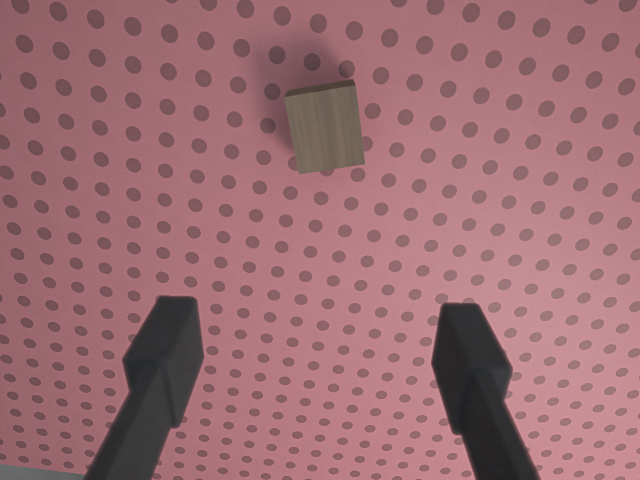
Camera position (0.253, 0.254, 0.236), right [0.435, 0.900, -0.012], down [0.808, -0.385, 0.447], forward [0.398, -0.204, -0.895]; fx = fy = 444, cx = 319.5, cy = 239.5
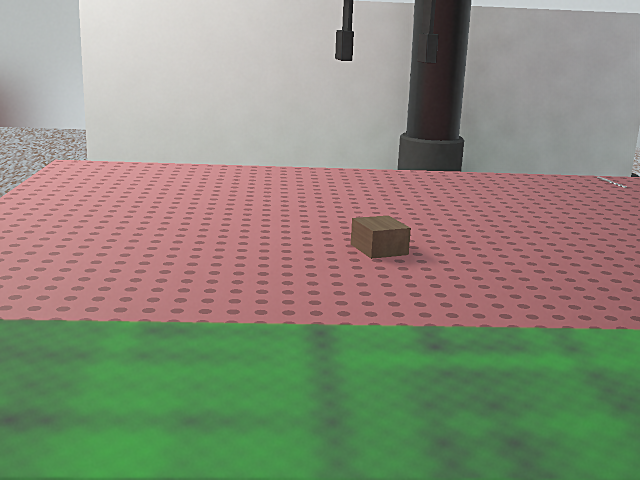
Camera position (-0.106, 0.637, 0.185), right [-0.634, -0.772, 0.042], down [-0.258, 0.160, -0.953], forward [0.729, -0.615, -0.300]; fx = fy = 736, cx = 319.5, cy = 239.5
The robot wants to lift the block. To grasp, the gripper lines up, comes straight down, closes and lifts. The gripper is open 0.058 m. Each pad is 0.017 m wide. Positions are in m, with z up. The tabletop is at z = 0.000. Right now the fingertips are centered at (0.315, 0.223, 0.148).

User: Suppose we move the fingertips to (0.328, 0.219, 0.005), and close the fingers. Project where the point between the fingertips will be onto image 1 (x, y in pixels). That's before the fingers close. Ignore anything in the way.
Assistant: (327, 186)

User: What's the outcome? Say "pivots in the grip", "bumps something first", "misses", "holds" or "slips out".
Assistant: misses

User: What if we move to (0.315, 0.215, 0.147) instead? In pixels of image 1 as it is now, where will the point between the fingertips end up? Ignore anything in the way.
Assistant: (291, 342)

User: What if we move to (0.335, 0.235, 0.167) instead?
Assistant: (405, 435)
